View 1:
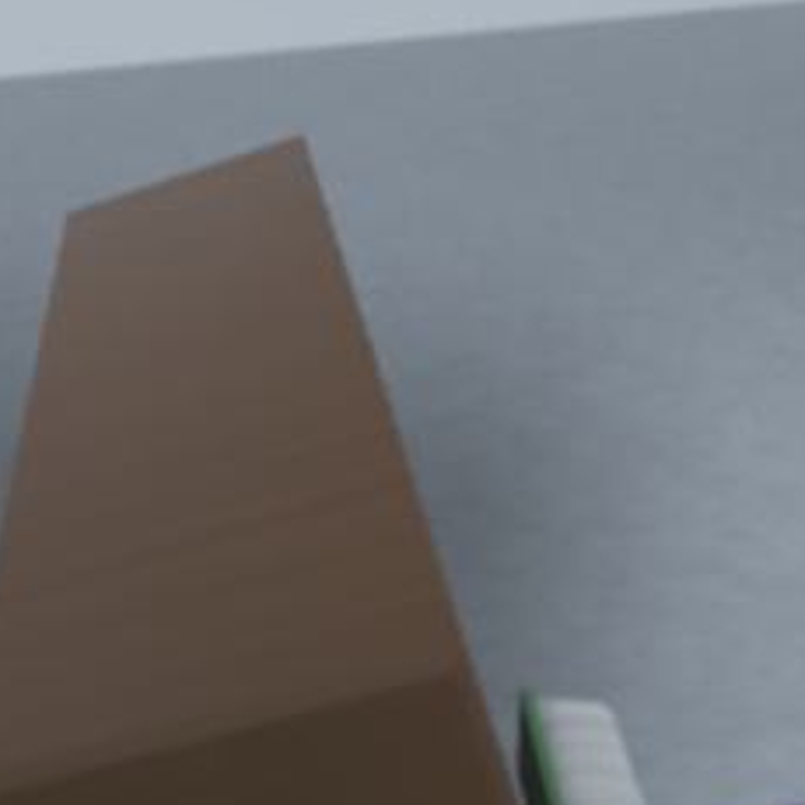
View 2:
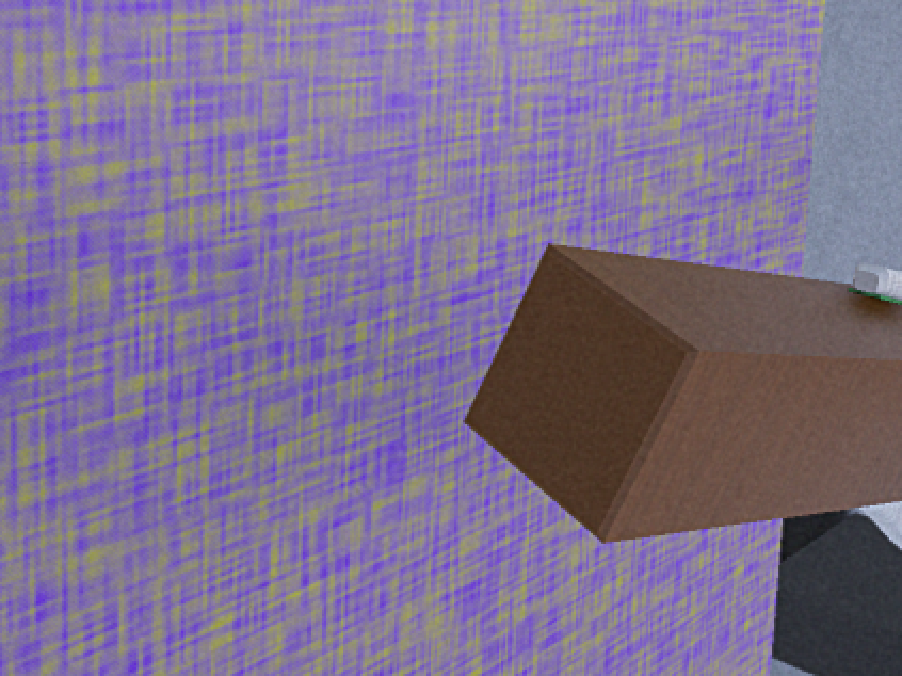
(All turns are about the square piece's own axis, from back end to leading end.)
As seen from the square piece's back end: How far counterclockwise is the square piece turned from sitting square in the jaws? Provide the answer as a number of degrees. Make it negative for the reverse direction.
17.2

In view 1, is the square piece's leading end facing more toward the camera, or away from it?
Away

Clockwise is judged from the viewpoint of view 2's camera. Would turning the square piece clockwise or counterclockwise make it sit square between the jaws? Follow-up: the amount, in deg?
Counterclockwise, 17.2 degrees

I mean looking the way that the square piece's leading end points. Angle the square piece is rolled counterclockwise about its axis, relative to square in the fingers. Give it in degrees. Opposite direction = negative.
17.2

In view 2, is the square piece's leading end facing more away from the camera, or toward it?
Toward
